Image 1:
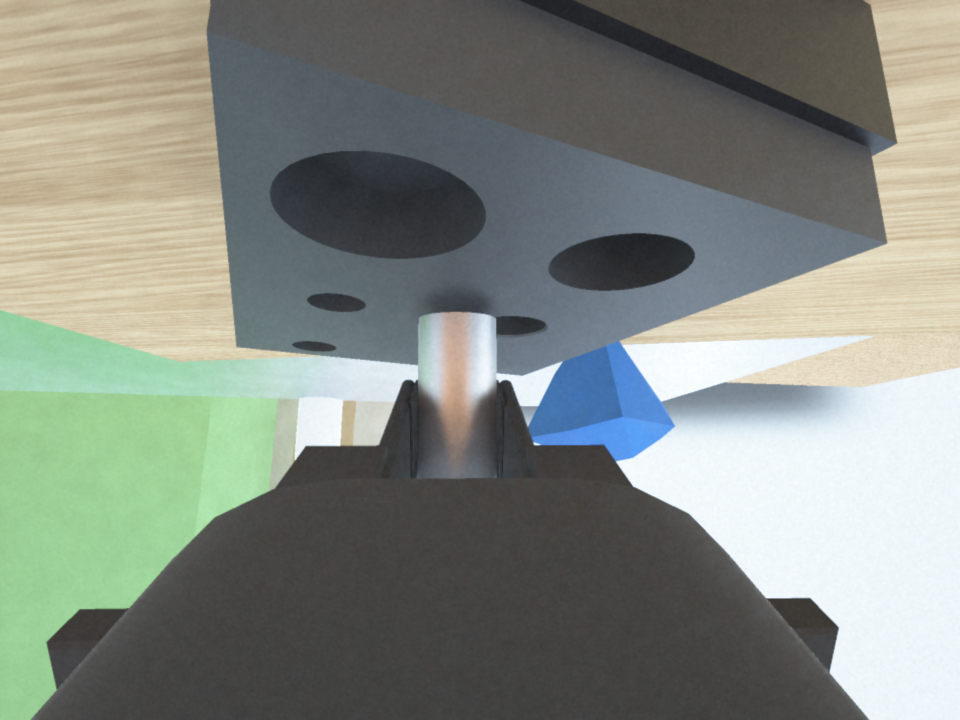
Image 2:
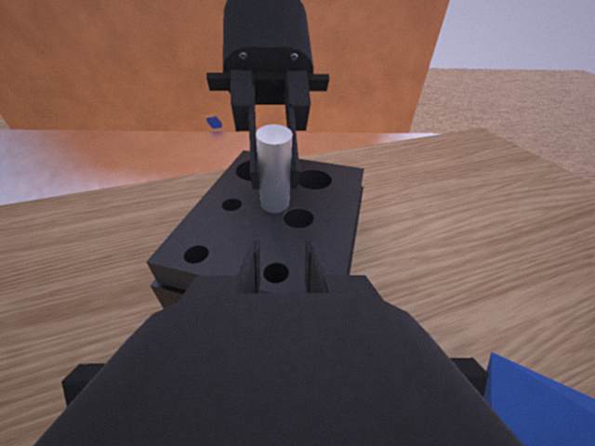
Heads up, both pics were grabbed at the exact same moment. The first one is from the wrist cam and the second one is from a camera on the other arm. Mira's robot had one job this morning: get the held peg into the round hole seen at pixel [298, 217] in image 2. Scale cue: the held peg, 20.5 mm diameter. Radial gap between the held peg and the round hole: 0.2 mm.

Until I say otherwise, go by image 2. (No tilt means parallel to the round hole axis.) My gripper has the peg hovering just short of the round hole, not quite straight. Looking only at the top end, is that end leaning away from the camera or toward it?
Toward the camera.

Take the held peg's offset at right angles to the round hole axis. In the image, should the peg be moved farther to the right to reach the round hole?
Yes

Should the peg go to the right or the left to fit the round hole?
It should go to the right.

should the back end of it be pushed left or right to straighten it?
left

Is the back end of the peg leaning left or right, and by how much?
Right, 2°

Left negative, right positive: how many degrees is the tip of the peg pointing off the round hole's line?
-2°

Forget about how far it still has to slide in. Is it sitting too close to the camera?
No
